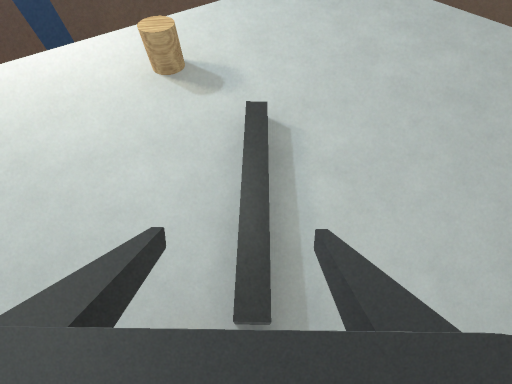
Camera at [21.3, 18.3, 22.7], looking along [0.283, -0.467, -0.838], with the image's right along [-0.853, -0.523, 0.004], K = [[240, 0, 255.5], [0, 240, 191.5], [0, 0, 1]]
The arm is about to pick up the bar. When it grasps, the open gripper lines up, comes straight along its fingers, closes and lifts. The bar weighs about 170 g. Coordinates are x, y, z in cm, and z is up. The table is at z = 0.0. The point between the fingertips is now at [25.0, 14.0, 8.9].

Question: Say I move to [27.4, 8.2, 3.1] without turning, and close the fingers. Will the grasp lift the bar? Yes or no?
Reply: No

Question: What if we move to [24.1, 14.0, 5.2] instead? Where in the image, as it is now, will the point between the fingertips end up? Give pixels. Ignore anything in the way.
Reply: [253, 263]

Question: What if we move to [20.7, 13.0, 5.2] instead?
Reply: [300, 277]

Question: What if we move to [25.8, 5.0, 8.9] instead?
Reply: [293, 142]

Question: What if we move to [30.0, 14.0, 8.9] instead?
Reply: [177, 200]
